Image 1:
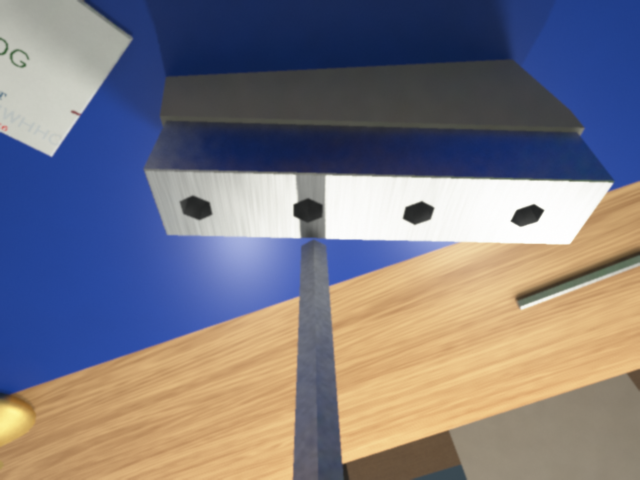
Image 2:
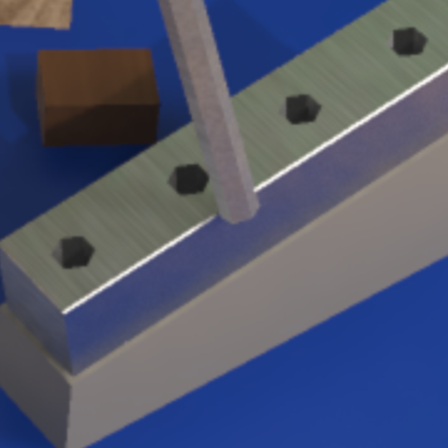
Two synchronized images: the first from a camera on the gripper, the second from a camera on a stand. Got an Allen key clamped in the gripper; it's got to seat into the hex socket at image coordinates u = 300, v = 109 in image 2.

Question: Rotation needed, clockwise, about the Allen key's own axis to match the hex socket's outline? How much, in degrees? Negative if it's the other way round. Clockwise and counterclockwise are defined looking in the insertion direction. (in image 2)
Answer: 2
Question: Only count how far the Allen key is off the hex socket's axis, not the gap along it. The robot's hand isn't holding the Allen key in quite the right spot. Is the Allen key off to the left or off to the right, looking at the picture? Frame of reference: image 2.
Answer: It's off to the left.
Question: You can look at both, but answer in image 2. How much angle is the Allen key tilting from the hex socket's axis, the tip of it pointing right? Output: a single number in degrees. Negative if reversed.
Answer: 11
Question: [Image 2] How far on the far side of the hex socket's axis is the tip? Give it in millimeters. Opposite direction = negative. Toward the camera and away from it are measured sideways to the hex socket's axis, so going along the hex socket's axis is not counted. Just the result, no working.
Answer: -27.9
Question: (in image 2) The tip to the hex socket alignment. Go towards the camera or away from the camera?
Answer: Away
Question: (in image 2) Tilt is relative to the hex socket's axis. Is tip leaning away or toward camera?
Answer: toward
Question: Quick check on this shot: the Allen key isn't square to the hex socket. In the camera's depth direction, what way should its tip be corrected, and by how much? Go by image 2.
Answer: Away from the camera, 16°
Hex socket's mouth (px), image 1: (418, 213)
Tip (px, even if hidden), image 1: (313, 250)
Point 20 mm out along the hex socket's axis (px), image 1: (432, 273)
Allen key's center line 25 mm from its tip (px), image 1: (314, 305)
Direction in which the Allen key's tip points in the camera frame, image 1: [-0.02, -0.47, 0.88]
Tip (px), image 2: (240, 213)
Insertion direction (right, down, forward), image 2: [0.07, 0.61, 0.79]
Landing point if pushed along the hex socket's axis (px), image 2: (240, 217)
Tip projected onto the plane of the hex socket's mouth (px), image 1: (313, 247)
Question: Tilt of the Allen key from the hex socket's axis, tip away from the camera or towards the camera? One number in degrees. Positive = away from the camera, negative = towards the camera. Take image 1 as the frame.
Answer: 19
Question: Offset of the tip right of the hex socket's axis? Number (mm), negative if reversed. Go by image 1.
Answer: -29.2
